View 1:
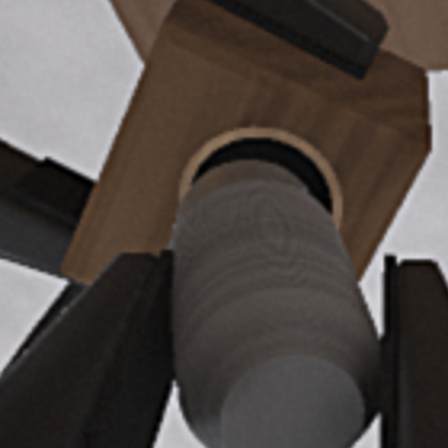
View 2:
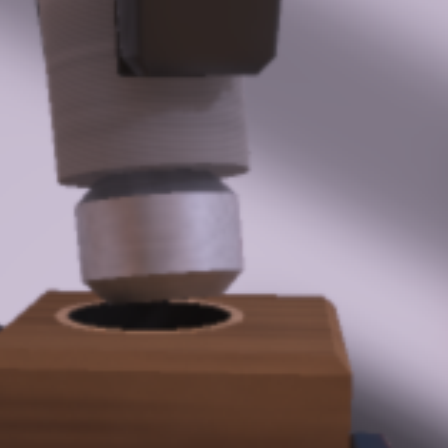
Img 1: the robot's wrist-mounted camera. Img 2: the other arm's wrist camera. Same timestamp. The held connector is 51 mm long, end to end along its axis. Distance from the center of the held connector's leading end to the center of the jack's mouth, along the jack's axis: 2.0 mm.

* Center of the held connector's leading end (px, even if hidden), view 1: x=245, y=219
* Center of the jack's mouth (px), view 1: x=260, y=205
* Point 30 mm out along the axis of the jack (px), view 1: x=235, y=308
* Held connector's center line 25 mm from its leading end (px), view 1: x=265, y=302
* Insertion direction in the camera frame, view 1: [0.02, -0.47, 0.88]
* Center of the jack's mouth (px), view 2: x=150, y=314
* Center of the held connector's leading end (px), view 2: x=165, y=300
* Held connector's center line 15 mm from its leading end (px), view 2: x=153, y=167
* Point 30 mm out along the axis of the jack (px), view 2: x=145, y=42
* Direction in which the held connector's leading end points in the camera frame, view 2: [0.08, 0.98, 0.16]
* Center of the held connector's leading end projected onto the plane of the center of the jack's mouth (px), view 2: x=165, y=317
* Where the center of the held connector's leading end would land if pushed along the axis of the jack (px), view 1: x=247, y=213
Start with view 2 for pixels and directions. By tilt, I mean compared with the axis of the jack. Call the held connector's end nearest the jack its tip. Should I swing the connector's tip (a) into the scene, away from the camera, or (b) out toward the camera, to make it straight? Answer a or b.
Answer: a
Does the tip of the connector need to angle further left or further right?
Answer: Further left
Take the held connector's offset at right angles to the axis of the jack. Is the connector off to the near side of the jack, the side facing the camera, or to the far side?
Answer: near
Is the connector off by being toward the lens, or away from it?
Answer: Toward the lens, 1.3 mm.
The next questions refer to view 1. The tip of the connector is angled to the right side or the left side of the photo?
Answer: It is angled to the left side.
